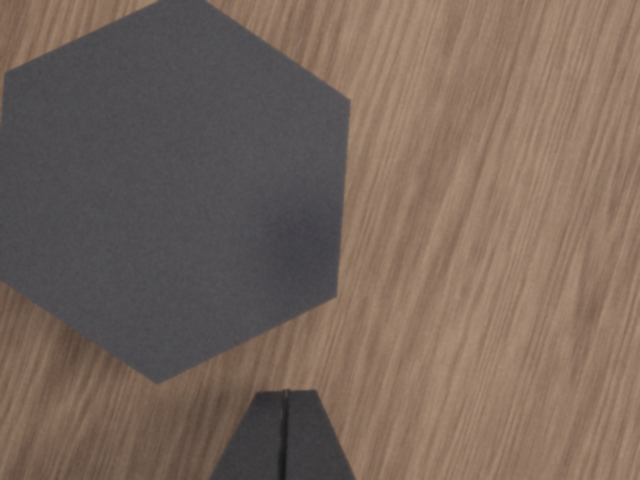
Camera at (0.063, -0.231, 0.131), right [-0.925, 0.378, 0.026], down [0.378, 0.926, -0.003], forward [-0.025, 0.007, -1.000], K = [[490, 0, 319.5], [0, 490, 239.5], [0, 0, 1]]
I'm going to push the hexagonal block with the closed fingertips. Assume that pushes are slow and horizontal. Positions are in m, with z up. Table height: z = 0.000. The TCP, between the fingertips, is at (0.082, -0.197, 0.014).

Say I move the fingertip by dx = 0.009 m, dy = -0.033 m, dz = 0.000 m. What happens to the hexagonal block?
It slides, and turns clockwise by about 15° (seen from above).

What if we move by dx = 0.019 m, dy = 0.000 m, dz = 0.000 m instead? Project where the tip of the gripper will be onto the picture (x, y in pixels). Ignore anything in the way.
(214, 435)
